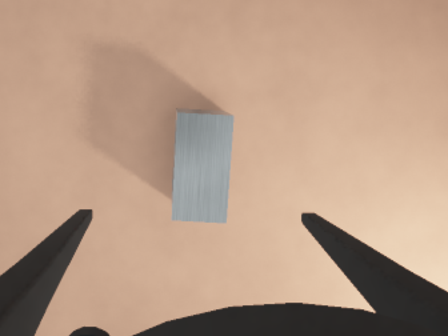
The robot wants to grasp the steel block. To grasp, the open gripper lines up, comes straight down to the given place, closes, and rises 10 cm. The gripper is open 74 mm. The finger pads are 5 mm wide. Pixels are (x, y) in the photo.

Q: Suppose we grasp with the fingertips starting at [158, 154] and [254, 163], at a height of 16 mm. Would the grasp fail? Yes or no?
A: No
